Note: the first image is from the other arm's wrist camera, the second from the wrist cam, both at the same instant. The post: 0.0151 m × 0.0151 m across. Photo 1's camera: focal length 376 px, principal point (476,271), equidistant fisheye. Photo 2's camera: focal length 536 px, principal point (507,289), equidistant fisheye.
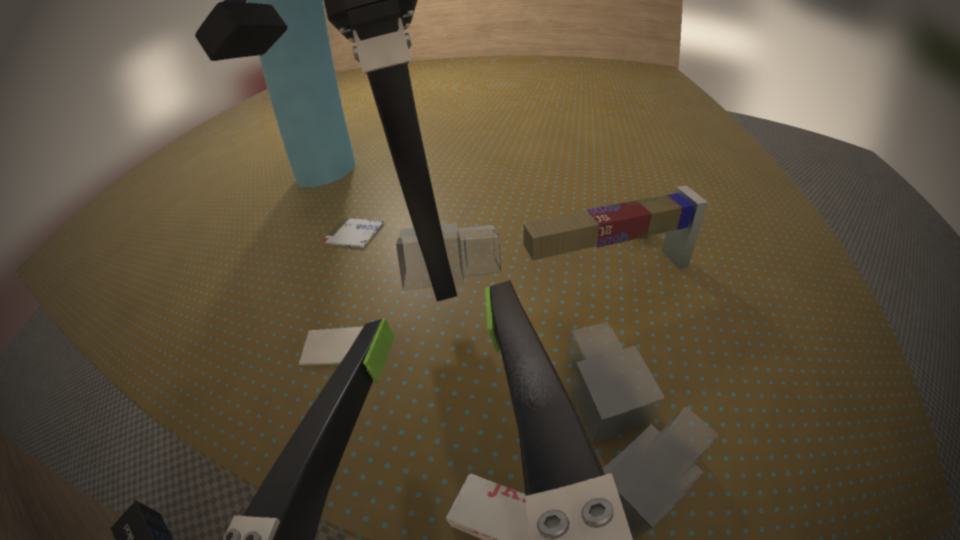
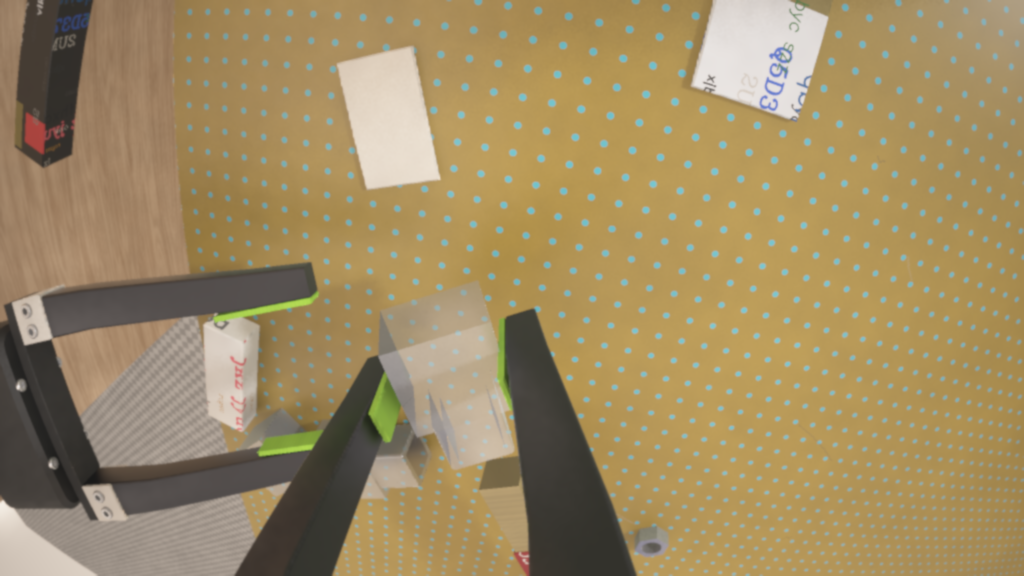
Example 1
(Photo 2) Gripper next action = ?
Tilt the held workpiece's rear end 3.9° left and 5.9° to the far side, pivoting on its leading end. Twist it 19.2° clockwise, as seen from its rear end. Shift the held workpiece 1.9 mm right. Then slide it straight on.

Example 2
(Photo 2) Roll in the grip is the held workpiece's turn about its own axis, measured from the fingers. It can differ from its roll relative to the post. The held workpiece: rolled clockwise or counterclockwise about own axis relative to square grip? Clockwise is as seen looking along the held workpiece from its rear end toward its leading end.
counterclockwise
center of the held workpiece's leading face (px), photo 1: (496,248)
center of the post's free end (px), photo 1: (528,241)
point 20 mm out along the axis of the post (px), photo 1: (493,249)
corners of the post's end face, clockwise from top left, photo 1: (523,223), (533,238), (532,260), (523,245)
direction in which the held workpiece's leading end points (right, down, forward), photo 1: [0.99, -0.11, 0.08]
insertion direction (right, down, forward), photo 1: [0.97, -0.22, 0.13]
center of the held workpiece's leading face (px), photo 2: (479,439)
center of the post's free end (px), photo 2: (501,472)
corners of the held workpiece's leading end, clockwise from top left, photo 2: (445,427), (503,410), (515,452), (452,471)
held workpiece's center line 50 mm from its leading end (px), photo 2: (432,321)
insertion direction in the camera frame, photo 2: [0.33, 0.85, 0.41]
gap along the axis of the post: 18.6 mm
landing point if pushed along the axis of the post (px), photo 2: (497,475)
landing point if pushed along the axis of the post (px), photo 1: (529,241)

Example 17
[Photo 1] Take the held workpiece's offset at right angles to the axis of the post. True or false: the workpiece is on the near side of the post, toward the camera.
True

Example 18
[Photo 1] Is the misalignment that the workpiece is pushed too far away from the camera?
No
